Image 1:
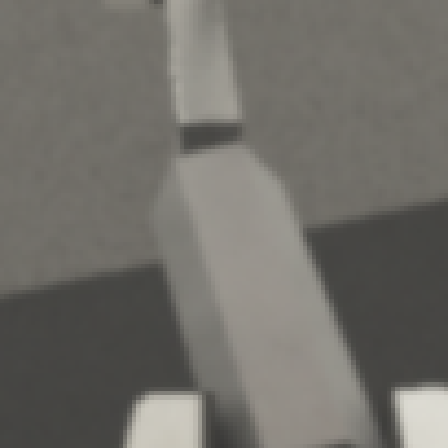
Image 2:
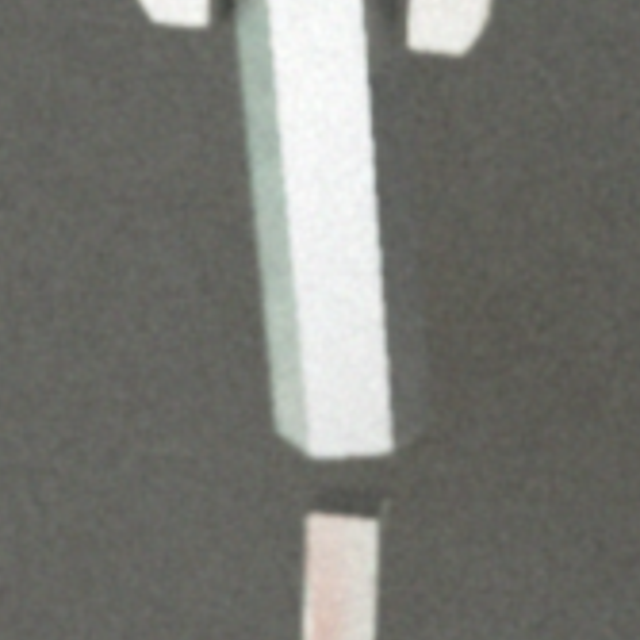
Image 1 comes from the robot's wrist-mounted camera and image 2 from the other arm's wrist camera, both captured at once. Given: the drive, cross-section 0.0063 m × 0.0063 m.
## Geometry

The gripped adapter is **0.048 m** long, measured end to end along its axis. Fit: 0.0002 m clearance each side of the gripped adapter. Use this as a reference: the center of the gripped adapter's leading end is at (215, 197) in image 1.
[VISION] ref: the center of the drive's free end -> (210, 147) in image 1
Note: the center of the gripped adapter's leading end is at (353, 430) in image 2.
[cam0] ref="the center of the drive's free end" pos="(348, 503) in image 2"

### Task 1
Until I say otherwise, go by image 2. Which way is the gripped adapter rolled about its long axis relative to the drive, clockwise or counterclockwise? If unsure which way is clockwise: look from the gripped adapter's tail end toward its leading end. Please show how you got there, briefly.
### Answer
Across its leading end, its midline runs from (299, 421) to (410, 439)
Matched to the drive, that would run from (289, 430) to (419, 430)
So it's rolled about 21° clockwise
Answer: clockwise
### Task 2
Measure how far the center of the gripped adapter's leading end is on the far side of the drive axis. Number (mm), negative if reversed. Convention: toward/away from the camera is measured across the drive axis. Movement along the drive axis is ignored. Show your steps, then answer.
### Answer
Image 2: leading end at (353, 430), drive at (348, 503)
Image 1: leading end at (215, 197), drive at (210, 147)
Let g be the gap along the axis, d the offset away from image 2's camera, and s the offset to the right in image 2
s ≈ 0.3 mm
In image 2 it looks 6.6 mm out along the axis: 0.9 g + 0.43 d = 6.6
In image 1 it looks 5.1 mm out along the axis: 0.52 g + 0.85 d + 0.05 s = 5.1
Solving: g = 6.3 mm, d = 2.1 mm
Answer: 2.1
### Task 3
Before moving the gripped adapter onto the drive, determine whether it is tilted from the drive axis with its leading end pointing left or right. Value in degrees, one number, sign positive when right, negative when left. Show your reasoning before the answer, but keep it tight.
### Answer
Leading end at (353, 430)
30 mm back along its center line: (327, 97)
If it were straight, that would be at (362, 98)
The difference has a component of 35.3 px left
At about 12.01 px/mm, that's 35.3 / 12.01 = 2.9 mm
Its tail end leans asin(2.9 / 30) = 6° that way, so its leading end points right
Answer: 6
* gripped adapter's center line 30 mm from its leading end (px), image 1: (274, 375)
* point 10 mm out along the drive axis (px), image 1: (217, 198)
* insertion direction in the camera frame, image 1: [-0.09, -0.46, 0.88]
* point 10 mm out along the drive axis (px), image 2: (350, 401)
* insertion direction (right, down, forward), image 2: [0.00, 0.90, 0.44]
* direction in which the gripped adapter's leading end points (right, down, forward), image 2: [0.09, 0.90, 0.42]
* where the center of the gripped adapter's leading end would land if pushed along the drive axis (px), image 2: (352, 493)
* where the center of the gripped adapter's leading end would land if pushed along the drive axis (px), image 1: (211, 165)
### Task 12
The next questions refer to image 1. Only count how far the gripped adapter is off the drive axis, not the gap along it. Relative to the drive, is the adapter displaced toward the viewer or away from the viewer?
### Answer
Away from the viewer
